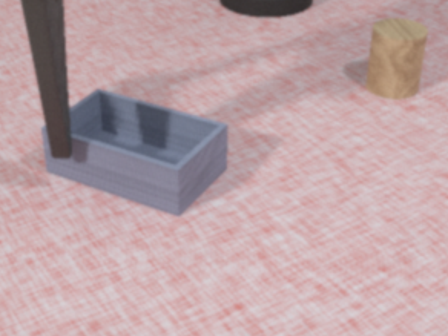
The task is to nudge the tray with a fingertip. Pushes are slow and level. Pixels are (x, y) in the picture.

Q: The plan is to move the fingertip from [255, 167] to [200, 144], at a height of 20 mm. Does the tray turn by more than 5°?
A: Yes.
